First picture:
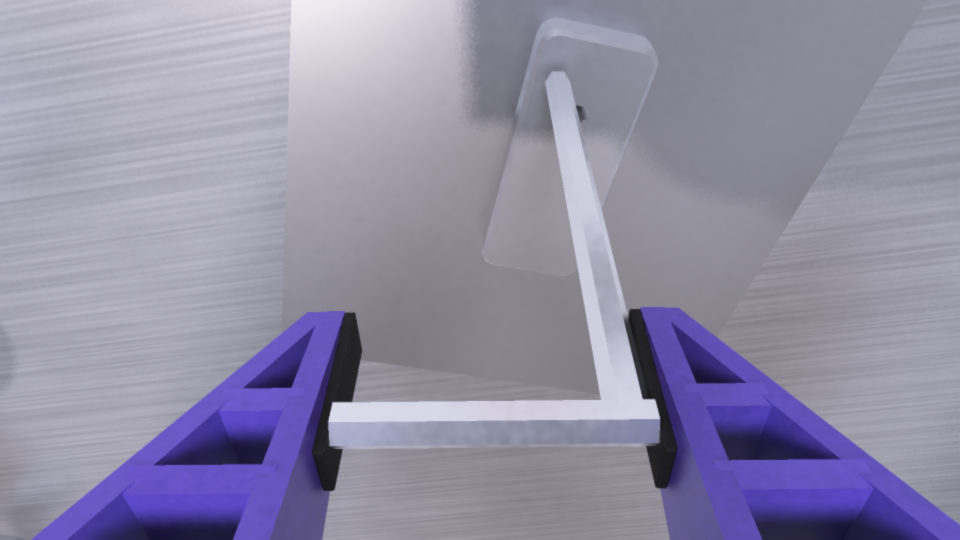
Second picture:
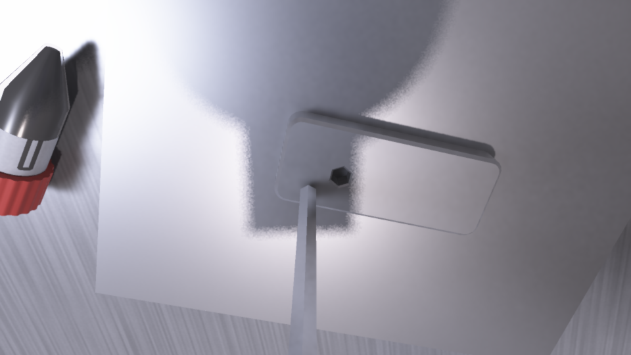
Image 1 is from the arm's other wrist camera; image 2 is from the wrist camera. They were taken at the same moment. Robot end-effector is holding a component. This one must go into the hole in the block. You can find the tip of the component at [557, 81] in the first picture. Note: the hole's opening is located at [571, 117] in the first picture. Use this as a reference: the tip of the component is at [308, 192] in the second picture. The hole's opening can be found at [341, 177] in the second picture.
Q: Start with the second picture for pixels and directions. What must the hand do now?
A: Twist the component 13 degrees clockwise, as seen from its tail end. Move the component 8.3 mm to the right and 2.4 mm toward the viewer. Then guide it straight in.
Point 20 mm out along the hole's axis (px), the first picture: [583, 174]
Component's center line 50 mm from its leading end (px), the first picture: [593, 250]
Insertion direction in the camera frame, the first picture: [0.00, -0.64, 0.77]
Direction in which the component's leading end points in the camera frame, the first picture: [0.00, -0.62, 0.78]
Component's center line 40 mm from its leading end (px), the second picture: [304, 301]
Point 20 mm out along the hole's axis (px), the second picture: [348, 217]
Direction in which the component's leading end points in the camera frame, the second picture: [0.00, -0.40, 0.92]
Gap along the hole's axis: 1.8 mm
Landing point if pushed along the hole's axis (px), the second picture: [308, 189]
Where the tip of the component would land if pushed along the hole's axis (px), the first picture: [556, 77]
